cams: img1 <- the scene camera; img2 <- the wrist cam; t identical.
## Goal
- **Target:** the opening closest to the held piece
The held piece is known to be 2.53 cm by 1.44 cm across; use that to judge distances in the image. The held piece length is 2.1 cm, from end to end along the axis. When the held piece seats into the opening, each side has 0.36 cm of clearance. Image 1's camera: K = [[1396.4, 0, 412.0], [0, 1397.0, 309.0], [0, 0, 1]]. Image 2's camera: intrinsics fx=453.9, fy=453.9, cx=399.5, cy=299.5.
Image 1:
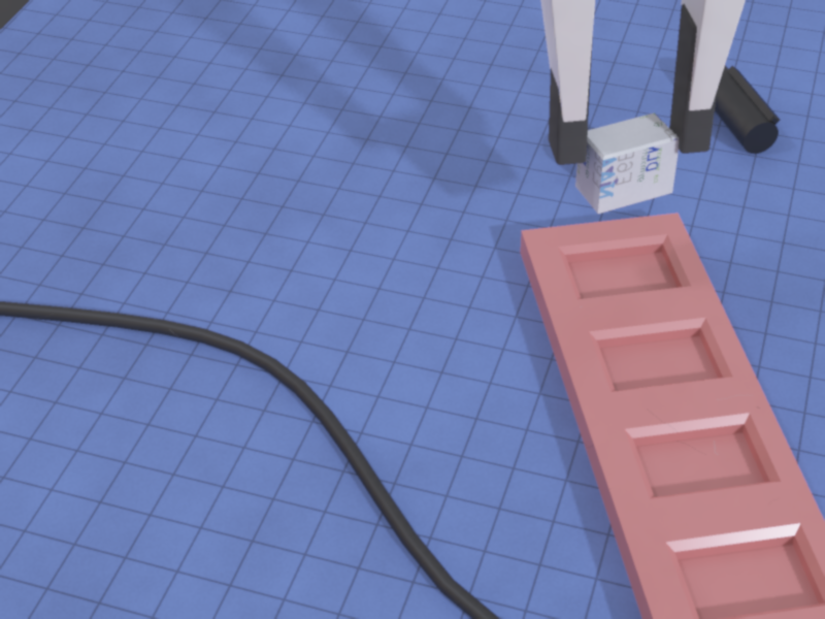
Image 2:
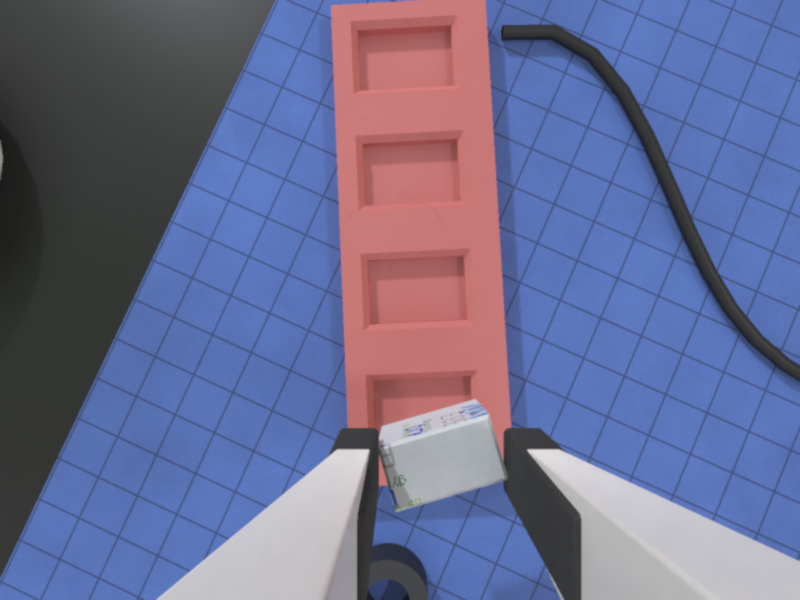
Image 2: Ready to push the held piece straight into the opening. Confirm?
Not yet. Twist the held piece 14° clockwise, as seen from its rear end. Then guide it straight in.
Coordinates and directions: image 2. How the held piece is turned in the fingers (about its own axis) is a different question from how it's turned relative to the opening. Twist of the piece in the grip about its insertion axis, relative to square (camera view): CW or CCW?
CCW
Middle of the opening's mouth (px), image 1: (623, 266)
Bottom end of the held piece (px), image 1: (623, 191)
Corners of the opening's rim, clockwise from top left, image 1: (565, 250), (663, 238), (683, 282), (581, 294)
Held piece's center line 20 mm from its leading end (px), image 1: (629, 137)
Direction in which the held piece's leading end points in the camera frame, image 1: [0.01, 0.73, 0.68]
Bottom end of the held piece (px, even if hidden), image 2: (436, 438)
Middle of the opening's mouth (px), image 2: (423, 412)
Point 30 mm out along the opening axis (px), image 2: (427, 434)
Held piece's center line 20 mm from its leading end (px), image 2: (442, 462)
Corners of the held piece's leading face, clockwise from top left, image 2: (385, 427), (473, 402), (487, 450), (399, 475)
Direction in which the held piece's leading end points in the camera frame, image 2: [0.02, 0.05, 1.00]
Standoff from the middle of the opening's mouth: 29.1 mm
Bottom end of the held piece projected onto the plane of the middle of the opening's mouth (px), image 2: (430, 416)
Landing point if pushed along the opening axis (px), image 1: (615, 263)
